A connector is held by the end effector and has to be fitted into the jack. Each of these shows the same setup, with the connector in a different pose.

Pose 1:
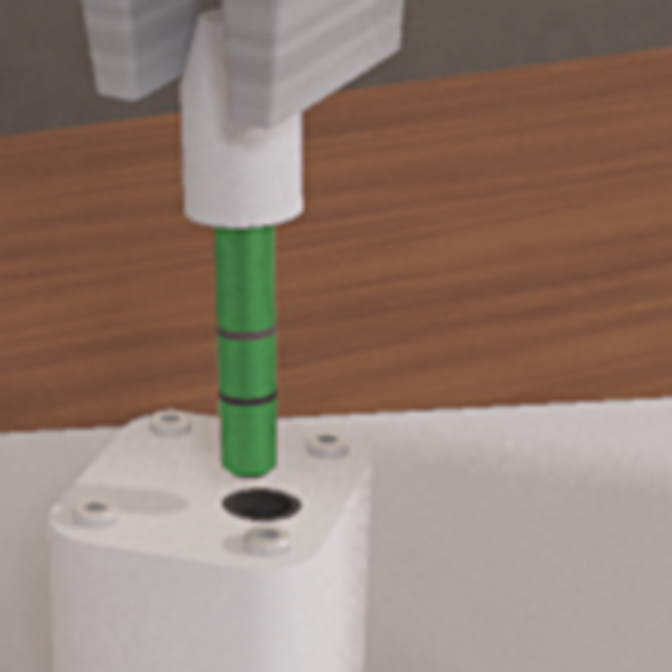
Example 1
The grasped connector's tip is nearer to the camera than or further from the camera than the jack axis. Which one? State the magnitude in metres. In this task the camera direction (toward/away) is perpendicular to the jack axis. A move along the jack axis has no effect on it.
Nearer, 0.0017 m
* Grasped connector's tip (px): [249, 471]
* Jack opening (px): [261, 504]
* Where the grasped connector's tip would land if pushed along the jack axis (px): [249, 511]
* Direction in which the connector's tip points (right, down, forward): [0.07, 0.94, 0.34]

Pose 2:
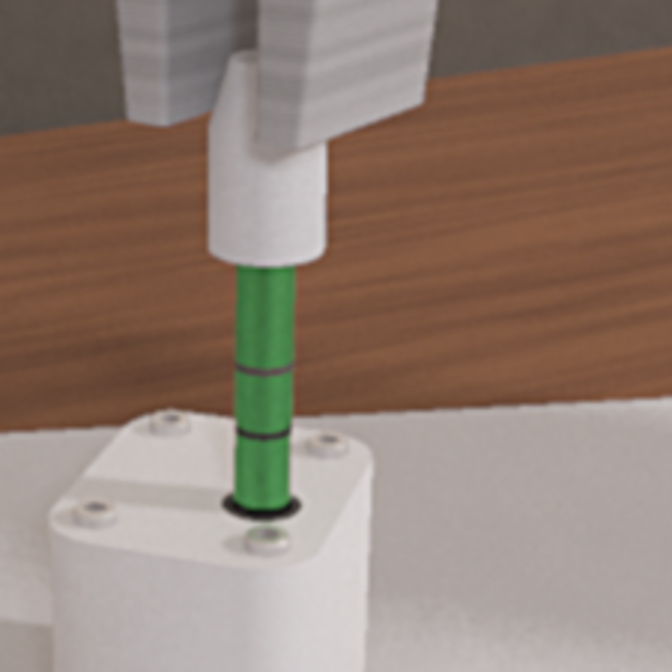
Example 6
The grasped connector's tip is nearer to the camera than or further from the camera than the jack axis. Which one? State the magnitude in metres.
0.0000 m
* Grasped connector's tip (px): [261, 503]
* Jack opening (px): [261, 504]
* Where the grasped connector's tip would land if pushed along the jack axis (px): [261, 504]
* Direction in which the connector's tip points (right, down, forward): [0.04, 0.94, 0.35]

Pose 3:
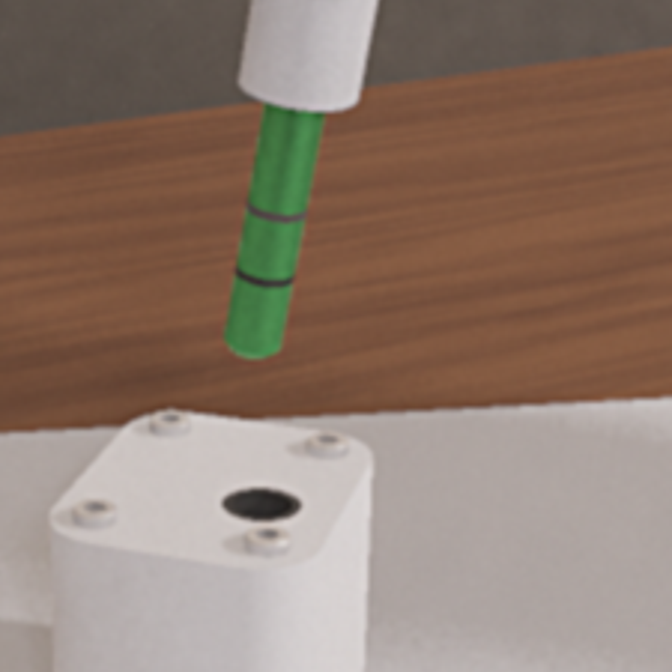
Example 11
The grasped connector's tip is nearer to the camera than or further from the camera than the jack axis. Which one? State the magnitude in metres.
Further, 0.0012 m
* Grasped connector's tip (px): [250, 349]
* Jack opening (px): [261, 504]
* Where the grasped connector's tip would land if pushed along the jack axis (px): [248, 499]
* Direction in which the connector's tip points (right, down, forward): [-0.10, 0.88, 0.46]

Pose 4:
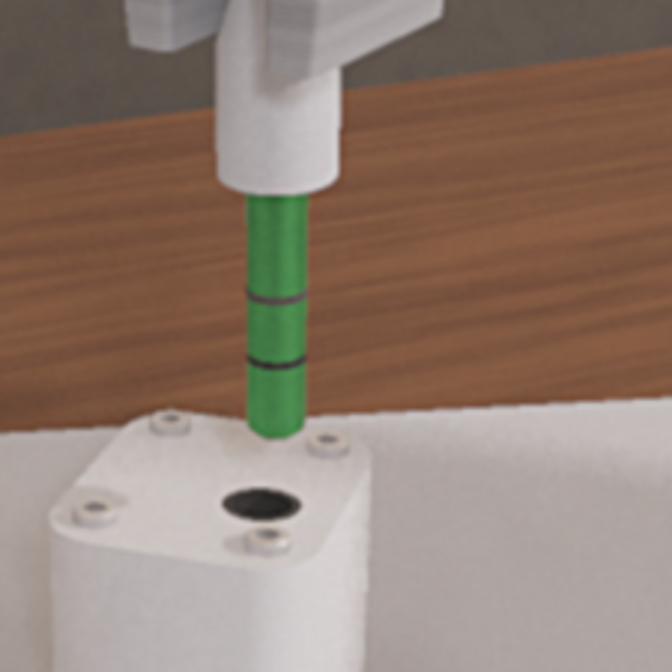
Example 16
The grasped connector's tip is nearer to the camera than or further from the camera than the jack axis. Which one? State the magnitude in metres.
Nearer, 0.0025 m
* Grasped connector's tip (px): [275, 430]
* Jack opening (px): [261, 504]
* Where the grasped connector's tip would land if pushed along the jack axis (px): [274, 514]
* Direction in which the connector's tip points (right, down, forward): [0.06, 0.90, 0.44]

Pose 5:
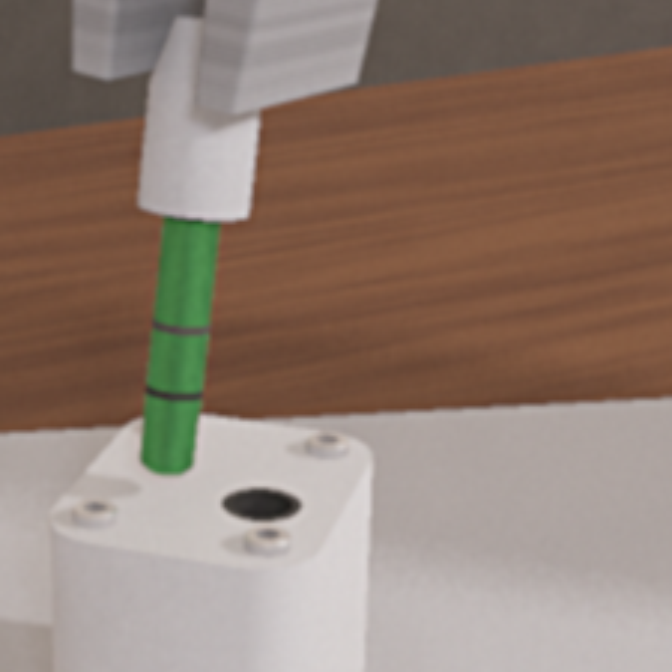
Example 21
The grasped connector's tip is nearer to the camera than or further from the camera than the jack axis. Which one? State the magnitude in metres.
Further, 0.0022 m
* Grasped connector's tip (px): [165, 470]
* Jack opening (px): [261, 504]
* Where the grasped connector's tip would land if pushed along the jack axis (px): [165, 494]
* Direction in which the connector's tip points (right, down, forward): [-0.08, 0.97, 0.23]
